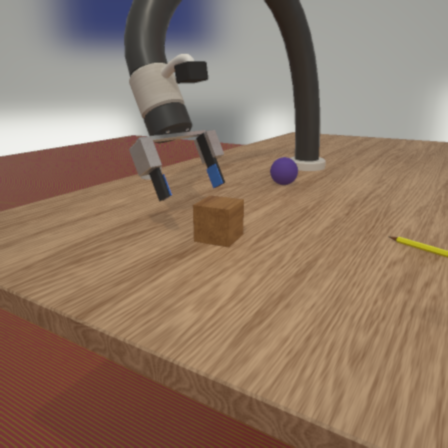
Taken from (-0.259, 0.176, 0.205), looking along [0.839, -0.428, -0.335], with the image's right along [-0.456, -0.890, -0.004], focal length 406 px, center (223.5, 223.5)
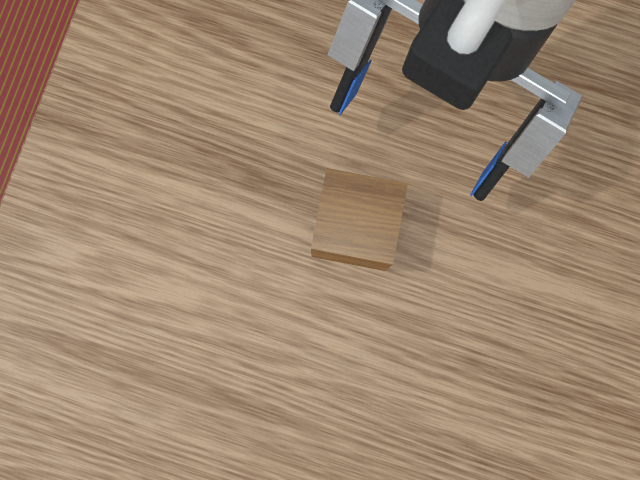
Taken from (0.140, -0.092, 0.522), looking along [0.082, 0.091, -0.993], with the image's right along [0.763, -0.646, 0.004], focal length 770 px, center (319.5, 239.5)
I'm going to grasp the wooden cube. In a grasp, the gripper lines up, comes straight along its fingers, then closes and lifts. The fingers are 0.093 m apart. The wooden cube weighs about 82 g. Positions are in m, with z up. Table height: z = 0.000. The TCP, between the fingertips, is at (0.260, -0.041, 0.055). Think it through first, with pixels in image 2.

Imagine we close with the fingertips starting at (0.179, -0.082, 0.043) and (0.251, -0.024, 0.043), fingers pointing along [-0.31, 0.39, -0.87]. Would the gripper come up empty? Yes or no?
Open fingertips: (354, 281) and (382, 138)
Their height above the table: 0.043 m
Way in: clear.
The fingers overlap it by 0.016 m from their tips.
Width at the pads: 0.051 m
Once gripped, the pads press on it head-on.
Weight: about 82 g
Center of mass: (357, 221)
The pads can hold that.
Answer: No
